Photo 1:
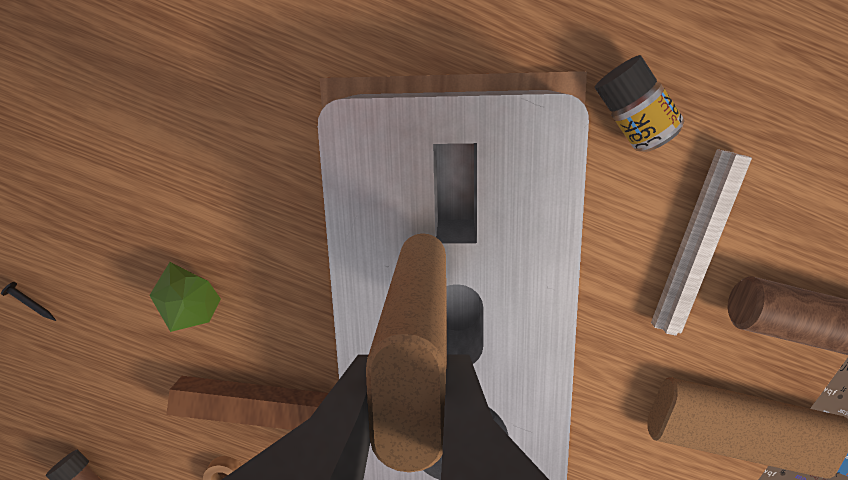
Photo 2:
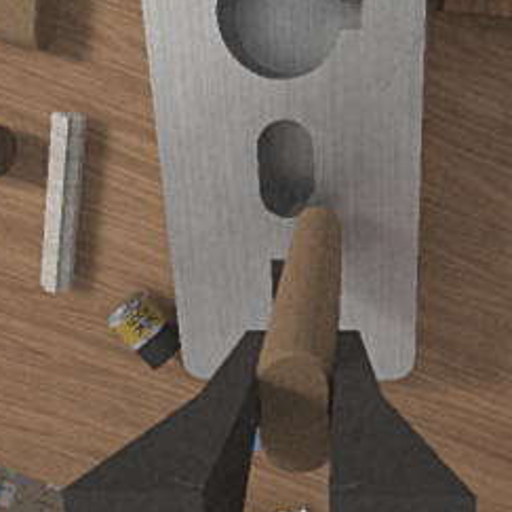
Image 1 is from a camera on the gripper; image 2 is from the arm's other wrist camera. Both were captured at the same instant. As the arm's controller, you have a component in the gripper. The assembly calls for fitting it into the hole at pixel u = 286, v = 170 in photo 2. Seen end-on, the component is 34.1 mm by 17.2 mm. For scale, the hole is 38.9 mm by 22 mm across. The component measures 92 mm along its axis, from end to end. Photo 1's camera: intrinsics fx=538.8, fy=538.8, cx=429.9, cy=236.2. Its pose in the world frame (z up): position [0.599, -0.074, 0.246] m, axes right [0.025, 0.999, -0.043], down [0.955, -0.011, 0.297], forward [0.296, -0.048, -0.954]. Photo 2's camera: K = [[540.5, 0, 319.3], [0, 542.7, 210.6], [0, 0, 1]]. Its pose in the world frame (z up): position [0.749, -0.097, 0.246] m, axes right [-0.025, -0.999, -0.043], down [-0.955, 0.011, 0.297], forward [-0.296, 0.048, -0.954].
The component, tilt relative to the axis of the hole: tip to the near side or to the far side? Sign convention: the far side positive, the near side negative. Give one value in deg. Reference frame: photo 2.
-3
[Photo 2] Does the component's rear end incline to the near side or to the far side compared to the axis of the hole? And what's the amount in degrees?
3° to the far side
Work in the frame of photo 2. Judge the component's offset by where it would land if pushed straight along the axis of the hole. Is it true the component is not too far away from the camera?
No
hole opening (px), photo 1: [456, 327]
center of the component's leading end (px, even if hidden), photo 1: [423, 275]
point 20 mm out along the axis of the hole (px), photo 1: [457, 351]
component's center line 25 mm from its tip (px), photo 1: [420, 299]
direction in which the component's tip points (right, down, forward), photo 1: [0.03, -0.24, 0.97]
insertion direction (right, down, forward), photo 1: [0.04, -0.30, 0.95]
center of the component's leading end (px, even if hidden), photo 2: [319, 247]
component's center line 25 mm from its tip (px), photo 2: [314, 277]
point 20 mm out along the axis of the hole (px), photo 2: [280, 183]
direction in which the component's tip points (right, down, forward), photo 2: [0.06, -0.35, 0.94]
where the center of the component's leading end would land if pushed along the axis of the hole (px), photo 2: [320, 237]
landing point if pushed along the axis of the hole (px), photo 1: [425, 265]
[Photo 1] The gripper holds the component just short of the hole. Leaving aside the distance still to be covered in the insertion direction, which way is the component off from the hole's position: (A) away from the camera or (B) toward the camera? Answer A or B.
B
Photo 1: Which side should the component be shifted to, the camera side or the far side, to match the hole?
The far side, 27 mm.
